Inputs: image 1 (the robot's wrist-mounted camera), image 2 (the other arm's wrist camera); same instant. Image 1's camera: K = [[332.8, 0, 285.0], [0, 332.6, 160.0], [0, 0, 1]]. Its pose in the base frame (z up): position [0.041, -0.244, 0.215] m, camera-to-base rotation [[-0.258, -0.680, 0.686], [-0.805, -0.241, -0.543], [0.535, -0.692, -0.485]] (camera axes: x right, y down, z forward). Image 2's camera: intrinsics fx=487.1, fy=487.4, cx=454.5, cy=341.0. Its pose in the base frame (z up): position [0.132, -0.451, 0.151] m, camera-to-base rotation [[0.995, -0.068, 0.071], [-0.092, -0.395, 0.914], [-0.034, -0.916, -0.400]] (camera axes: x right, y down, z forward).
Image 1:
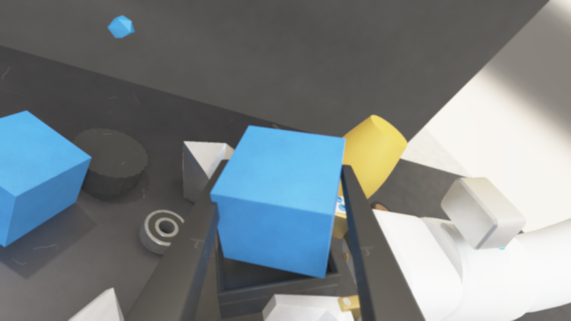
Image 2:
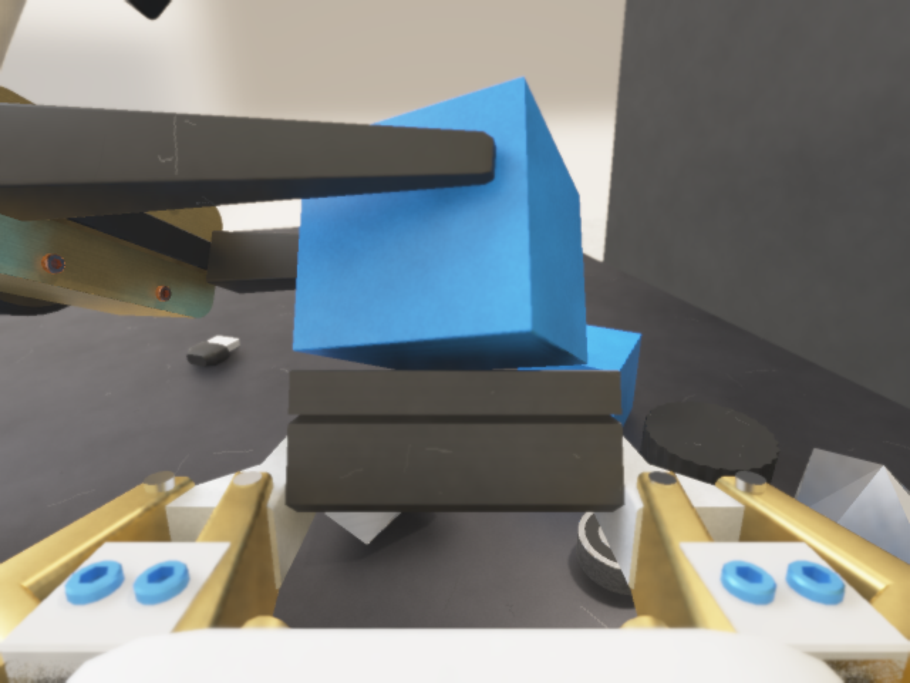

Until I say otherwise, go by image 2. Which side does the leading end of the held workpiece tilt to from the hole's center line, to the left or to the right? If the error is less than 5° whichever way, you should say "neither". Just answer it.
neither

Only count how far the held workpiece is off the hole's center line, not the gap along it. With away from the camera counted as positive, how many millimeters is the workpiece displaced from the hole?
-8 mm

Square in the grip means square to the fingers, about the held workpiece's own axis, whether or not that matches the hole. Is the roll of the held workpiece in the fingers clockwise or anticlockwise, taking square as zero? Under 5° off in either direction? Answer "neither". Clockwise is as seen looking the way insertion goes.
Clockwise

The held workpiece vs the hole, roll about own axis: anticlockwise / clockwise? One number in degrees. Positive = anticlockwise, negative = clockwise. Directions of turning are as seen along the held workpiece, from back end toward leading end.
-25

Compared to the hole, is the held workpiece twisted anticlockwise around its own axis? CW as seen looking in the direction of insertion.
No

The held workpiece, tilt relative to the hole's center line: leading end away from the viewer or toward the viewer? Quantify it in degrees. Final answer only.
Toward, 3°

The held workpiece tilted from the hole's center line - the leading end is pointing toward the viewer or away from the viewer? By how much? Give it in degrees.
Toward, 3°
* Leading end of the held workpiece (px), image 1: (285, 227)
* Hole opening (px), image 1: (270, 234)
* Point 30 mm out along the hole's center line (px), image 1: (272, 195)
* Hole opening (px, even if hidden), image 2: (454, 376)
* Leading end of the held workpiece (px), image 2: (456, 358)
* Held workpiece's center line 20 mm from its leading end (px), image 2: (456, 274)
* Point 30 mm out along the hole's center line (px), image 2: (454, 255)
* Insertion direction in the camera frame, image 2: [0.00, 0.99, -0.11]
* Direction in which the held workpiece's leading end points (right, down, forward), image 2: [0.00, 0.99, -0.17]
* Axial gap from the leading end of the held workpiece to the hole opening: 4 mm
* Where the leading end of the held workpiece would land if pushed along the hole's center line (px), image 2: (456, 374)
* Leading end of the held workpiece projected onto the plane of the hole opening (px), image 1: (284, 231)

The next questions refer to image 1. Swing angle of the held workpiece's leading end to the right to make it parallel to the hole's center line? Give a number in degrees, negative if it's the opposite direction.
-3

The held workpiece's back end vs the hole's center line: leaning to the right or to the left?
Left
